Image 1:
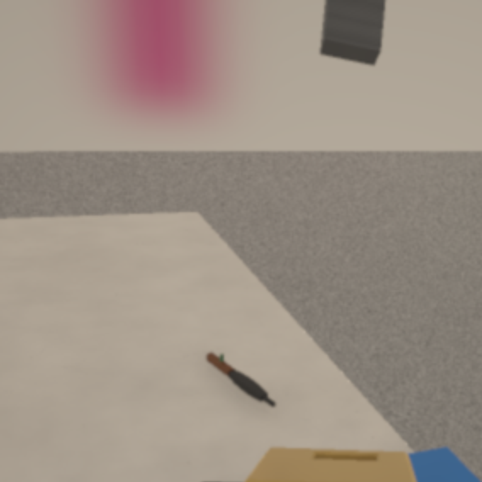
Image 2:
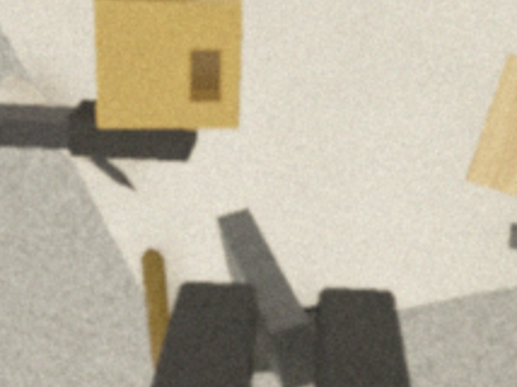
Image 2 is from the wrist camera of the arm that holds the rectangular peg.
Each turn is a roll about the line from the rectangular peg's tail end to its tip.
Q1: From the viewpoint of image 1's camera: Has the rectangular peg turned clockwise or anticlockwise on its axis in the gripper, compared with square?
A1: Clockwise
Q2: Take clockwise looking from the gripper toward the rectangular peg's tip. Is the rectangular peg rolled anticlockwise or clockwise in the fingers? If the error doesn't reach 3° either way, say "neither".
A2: Anticlockwise
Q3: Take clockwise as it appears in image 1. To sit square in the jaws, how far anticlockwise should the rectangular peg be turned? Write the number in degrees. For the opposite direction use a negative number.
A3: 11.3
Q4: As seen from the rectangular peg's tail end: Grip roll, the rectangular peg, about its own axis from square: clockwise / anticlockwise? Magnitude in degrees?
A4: 11.3° anticlockwise
